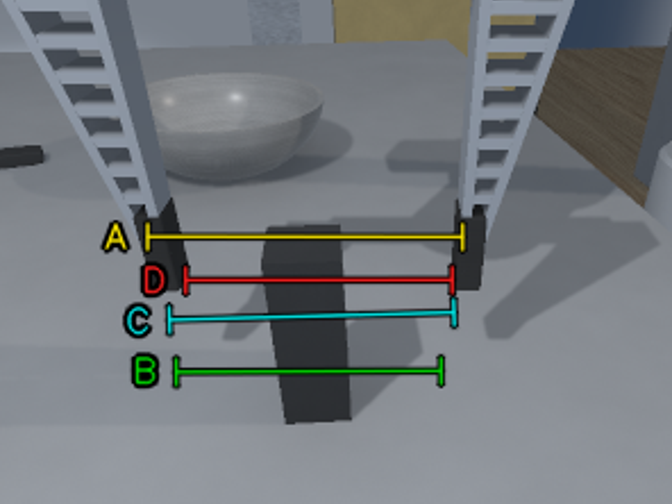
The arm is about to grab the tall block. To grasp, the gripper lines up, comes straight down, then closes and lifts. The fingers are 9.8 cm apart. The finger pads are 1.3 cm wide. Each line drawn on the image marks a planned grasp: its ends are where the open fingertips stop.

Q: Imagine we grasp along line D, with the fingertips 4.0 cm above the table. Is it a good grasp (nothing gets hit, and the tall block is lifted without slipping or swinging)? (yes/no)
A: no
